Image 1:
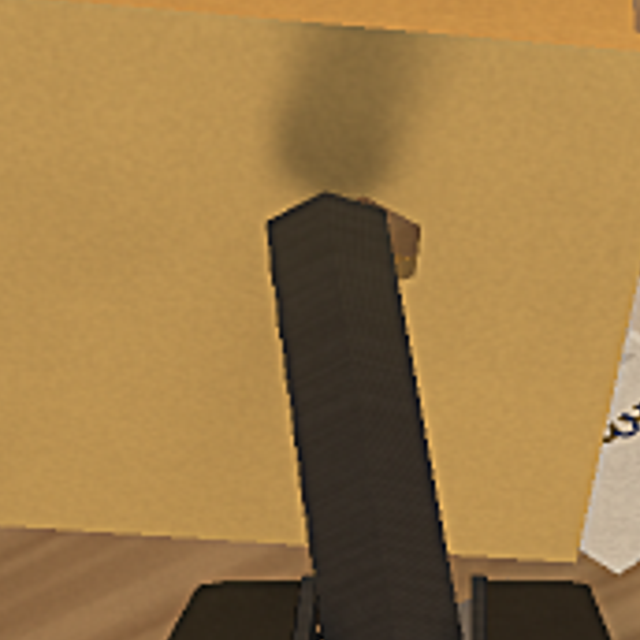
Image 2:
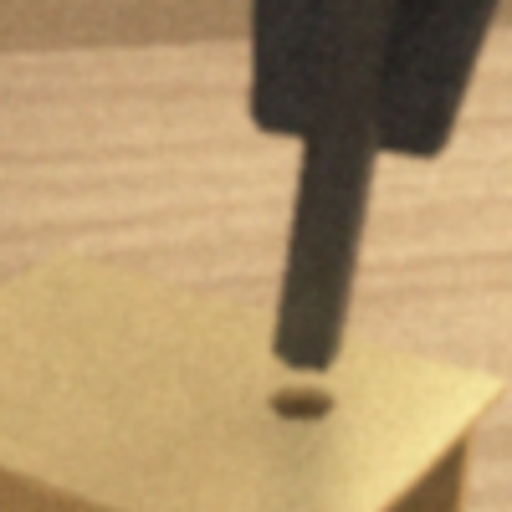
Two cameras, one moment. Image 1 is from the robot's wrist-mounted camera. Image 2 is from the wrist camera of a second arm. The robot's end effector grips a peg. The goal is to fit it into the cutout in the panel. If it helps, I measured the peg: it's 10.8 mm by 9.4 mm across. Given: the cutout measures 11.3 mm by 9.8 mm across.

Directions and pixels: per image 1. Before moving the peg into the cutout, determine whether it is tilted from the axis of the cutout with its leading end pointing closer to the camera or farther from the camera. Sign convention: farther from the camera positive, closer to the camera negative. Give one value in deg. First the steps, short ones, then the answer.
If it were straight, the peg would be seen about 43° from end-on
It's seen about 47° from end-on
Its back end leans 47 - 43 = 4° farther from the camera, so its leading end points closer to the camera
=> -4

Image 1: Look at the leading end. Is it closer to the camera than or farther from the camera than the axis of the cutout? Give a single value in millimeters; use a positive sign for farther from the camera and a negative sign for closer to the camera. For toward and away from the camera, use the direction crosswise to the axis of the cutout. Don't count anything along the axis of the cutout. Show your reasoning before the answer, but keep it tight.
Image 1: leading end at [327, 238], cutout at [358, 247]
Image 2: leading end at [305, 353], cutout at [302, 402]
Let g be the gap along the axis, d the offset away from image 1's camera, and s the offset to the right in image 1
s ≈ -2.5 mm
In image 1 it looks -0.5 mm out along the axis: 0.68 g + 0.73 d + 0.01 s = -0.5
In image 2 it looks 7.5 mm out along the axis: 0.86 g - 0.45 d - 0.24 s = 7.5
Solving: g = 5.2 mm, d = -5.5 mm
=> -5.5

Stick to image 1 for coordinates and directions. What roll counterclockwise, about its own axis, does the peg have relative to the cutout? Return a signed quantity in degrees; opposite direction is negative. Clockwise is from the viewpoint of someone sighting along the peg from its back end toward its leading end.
+6

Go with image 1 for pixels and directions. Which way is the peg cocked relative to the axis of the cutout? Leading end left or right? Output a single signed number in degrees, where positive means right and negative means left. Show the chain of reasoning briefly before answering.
Leading end at [327, 238]
30 mm back along its center line: [375, 544]
If it were straight, that would be at [311, 529]
The difference has a component of 65.2 px right
At about 14.16 px/mm, that's 65.2 / 14.16 = 4.6 mm
Its back end leans asin(4.6 / 30) = 9° that way, so its leading end points left
=> -9
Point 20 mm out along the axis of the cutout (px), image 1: [351, 426]
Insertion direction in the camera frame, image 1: [-0.02, -0.72, 0.69]
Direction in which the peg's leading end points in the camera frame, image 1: [-0.17, -0.76, 0.62]
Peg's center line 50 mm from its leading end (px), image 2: [358, 41]
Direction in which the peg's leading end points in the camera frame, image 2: [-0.08, 0.70, 0.71]
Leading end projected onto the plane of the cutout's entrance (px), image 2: [304, 382]
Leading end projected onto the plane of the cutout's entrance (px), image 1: [329, 195]
